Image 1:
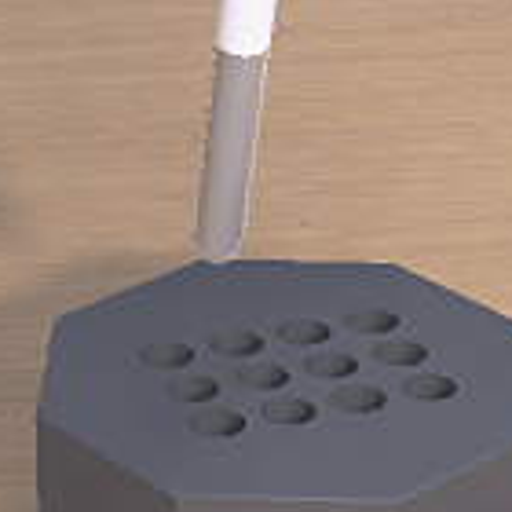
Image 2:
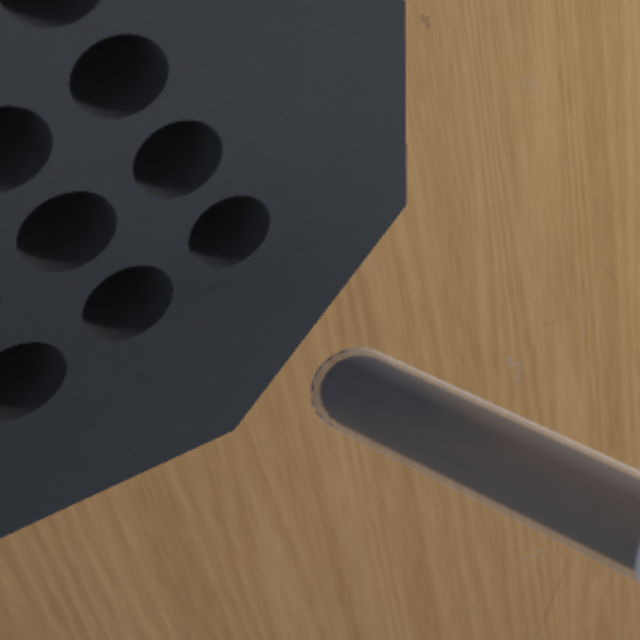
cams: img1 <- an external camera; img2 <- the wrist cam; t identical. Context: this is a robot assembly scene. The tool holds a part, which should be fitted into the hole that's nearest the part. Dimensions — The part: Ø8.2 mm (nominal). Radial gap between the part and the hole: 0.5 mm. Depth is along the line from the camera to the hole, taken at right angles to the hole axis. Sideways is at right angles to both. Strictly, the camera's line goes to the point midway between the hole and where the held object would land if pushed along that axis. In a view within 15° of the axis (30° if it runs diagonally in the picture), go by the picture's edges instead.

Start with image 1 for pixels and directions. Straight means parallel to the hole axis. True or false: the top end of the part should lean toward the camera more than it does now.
False
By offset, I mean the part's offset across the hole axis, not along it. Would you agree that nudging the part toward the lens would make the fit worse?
No
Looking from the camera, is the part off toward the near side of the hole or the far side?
Far side
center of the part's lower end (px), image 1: (215, 258)
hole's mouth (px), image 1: (216, 423)
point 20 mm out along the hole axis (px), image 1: (217, 313)
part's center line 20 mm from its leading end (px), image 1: (228, 156)
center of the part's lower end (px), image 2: (326, 375)
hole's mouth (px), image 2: (230, 232)
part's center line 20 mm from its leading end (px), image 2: (477, 447)
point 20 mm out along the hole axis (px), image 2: (324, 317)
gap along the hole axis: 27.7 mm
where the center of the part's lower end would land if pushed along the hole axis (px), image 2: (193, 249)
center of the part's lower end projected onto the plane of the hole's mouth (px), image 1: (214, 410)
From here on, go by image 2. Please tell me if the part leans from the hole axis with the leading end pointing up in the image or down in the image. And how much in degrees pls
down, 13°
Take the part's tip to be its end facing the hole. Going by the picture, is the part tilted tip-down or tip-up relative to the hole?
tip-down
